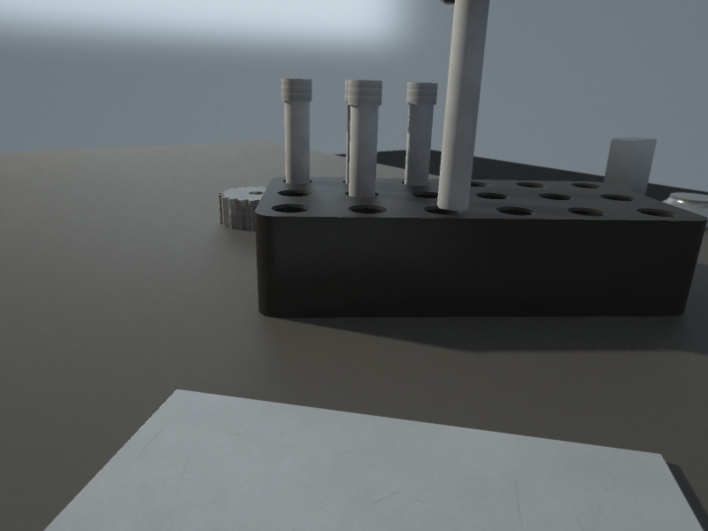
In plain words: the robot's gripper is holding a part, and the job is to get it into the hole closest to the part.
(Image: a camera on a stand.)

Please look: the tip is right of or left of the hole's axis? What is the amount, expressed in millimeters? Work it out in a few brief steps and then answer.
Tip at [452, 208], hole at [442, 210]
Gap along the axis ≈ 2.0 mm
Pushed straight in, it lands at [451, 213]
Its miss has a component of 9.9 px right
Scale that way ≈ 2.67 px/mm
Offset = 9.9 / 2.67 = 3.7 mm
Final answer: Right, 3.7 mm

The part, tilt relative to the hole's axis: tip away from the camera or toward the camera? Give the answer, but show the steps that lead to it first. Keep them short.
If it were straight, the part would be seen about 78° from end-on
It's seen about 82° from end-on
Its upper end leans 82 - 78 = 4° away from the camera, so its tip points toward the camera
Final answer: Toward

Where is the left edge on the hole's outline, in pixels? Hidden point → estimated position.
[426, 208]

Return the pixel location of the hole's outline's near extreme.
[441, 213]

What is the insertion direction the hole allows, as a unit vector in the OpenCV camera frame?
[-0.03, 0.95, 0.33]

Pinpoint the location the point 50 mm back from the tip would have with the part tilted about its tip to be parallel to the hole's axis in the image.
[465, 65]

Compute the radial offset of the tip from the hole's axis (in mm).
6.0 mm
